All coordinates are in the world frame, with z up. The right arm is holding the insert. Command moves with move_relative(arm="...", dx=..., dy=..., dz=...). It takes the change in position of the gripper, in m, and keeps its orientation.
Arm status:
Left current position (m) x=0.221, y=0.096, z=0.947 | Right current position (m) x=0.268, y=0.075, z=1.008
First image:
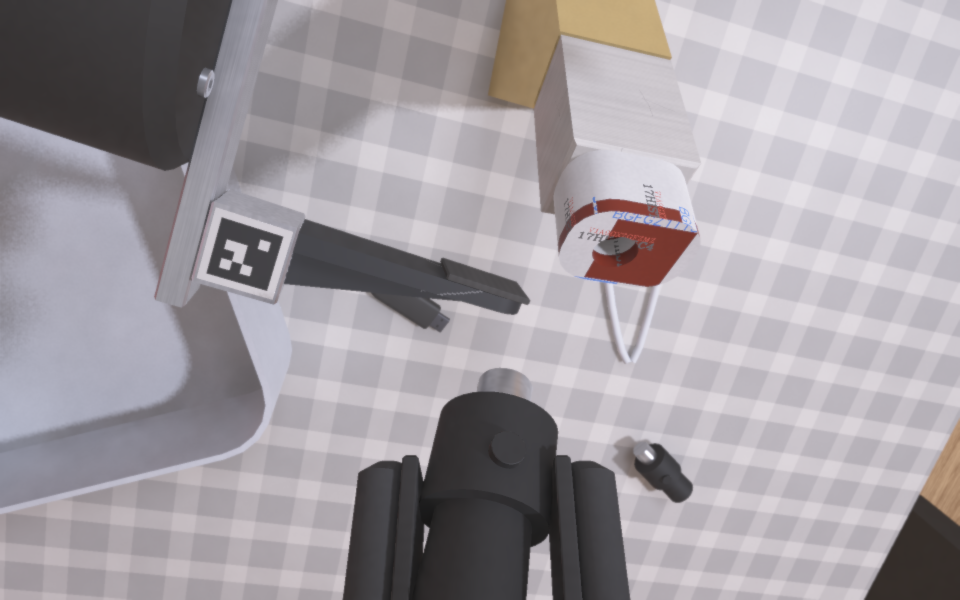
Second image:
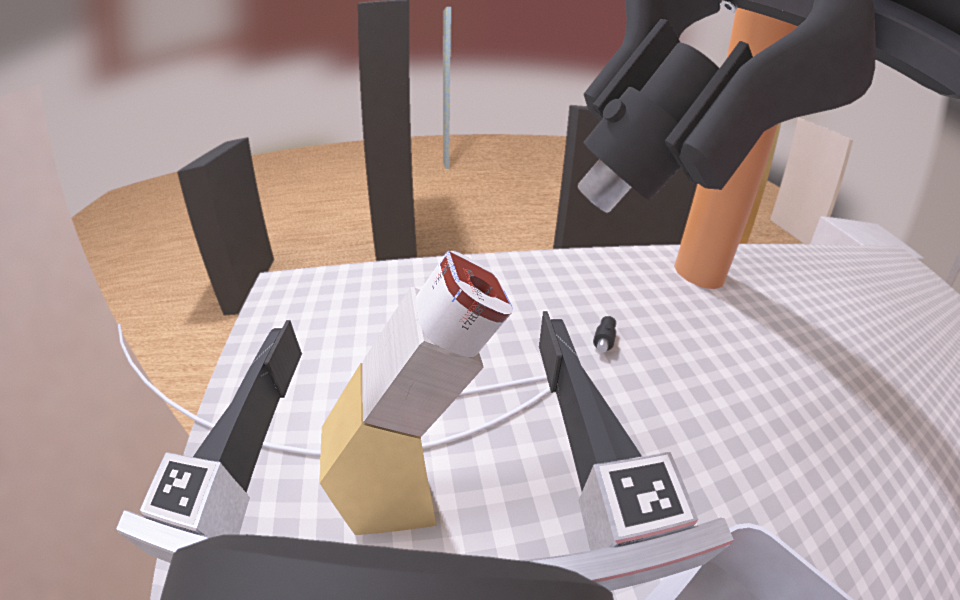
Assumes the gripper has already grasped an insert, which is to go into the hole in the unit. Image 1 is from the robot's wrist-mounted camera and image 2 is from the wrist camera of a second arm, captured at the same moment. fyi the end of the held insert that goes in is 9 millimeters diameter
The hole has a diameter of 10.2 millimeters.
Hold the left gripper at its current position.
move_relative(arm="left", dx=0.000, dy=0.000, dz=0.000)
